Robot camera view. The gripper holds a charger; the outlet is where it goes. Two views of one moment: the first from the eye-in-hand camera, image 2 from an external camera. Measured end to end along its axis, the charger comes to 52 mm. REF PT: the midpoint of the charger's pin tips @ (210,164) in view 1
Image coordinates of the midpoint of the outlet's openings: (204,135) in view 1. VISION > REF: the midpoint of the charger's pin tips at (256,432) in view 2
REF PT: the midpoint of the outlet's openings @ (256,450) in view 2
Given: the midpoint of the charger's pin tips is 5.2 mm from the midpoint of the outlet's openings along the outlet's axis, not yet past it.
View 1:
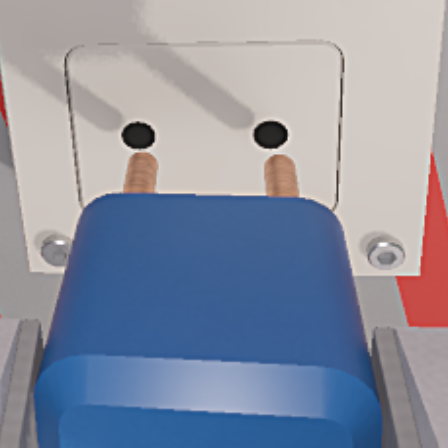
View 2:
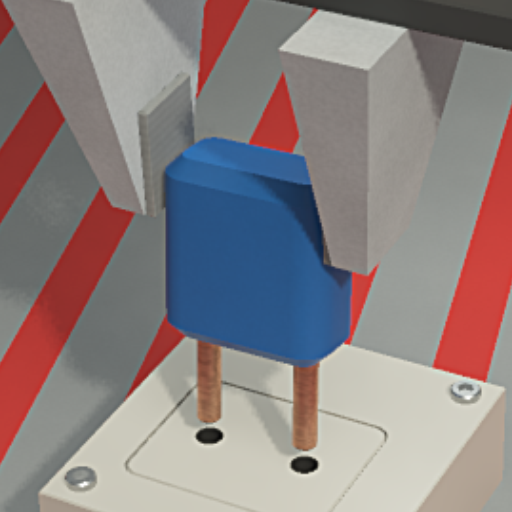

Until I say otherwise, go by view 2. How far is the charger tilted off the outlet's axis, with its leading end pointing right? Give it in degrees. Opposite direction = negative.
-2.7
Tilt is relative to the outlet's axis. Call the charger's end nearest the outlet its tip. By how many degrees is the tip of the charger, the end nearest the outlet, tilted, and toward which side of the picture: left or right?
2.7° to the left
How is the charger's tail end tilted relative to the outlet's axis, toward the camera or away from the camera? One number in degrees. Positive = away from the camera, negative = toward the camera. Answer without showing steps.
+7.6
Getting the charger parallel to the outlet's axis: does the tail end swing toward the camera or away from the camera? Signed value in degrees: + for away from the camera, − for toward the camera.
-7.6
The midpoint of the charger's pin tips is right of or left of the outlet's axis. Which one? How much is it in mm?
Right, 0.1 mm
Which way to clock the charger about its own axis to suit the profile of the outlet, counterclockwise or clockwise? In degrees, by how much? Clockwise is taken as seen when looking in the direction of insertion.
Counterclockwise, 0.8 degrees
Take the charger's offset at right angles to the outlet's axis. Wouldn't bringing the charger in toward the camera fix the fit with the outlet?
No
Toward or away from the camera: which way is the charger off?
Toward the camera
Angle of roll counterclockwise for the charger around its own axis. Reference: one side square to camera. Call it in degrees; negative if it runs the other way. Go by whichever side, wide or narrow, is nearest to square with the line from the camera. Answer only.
-28.4
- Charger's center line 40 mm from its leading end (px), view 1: (205,366)
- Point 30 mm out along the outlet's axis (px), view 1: (206,288)
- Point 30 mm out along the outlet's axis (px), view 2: (250,310)
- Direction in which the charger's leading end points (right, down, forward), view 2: [0.01, 0.90, 0.43]
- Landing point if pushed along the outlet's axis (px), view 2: (257,455)
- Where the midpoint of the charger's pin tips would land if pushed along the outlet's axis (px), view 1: (210,142)
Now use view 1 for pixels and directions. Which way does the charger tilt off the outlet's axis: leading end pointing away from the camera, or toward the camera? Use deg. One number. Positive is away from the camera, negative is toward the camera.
+7.9
